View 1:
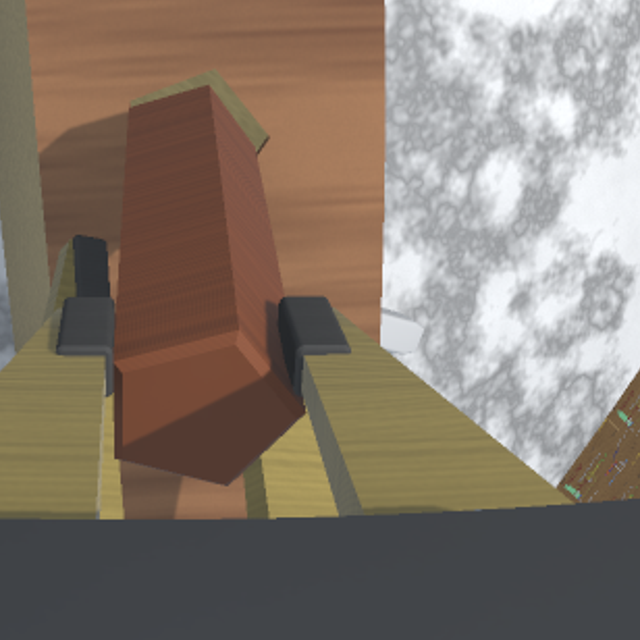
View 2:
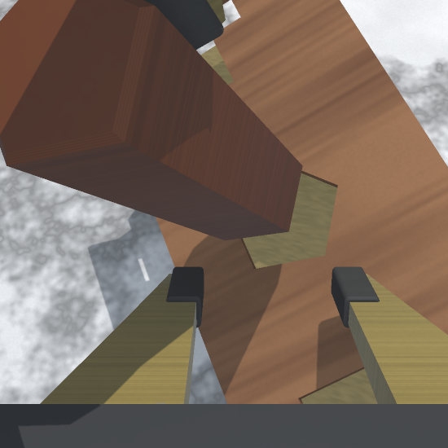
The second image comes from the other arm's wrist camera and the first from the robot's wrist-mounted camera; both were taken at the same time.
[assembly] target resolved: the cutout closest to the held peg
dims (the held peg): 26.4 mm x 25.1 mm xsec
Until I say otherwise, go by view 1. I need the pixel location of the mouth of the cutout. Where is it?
[194, 141]
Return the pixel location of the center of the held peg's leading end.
[185, 143]
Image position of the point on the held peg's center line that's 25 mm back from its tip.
[188, 201]
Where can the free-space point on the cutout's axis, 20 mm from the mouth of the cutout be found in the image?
[200, 165]
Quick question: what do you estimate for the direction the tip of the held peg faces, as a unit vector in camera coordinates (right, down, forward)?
[0.02, -0.51, 0.86]
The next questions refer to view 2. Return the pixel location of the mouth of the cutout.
[283, 215]
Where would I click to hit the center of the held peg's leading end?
[253, 192]
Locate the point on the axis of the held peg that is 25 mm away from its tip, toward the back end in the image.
[220, 170]
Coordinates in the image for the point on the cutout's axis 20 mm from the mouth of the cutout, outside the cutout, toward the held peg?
[259, 188]
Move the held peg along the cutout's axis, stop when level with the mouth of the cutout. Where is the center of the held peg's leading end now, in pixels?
[270, 210]
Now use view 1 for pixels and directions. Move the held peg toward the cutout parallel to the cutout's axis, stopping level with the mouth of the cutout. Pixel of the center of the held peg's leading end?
[181, 128]
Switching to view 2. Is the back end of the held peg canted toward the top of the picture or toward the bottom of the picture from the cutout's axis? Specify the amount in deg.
down, 10 deg
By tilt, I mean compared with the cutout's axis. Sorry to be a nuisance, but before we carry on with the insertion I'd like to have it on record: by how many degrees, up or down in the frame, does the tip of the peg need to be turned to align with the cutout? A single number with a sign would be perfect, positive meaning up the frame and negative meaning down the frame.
-10°
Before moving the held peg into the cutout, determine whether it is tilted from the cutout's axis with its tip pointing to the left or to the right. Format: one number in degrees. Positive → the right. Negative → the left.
-2
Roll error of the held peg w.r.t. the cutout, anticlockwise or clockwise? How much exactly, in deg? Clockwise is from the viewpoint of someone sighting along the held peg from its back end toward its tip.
clockwise, 3 deg
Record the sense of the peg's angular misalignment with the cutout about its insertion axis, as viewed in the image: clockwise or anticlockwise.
clockwise
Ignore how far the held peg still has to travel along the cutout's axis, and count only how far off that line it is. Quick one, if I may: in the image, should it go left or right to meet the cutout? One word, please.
right
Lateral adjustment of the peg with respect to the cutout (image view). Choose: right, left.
Right
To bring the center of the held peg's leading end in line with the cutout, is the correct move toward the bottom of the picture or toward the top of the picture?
down
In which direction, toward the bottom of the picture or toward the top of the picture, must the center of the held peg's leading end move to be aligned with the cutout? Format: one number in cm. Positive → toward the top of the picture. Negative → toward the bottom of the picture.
-0.18
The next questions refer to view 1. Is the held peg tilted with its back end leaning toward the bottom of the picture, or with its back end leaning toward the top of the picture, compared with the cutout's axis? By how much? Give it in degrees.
down, 11 deg
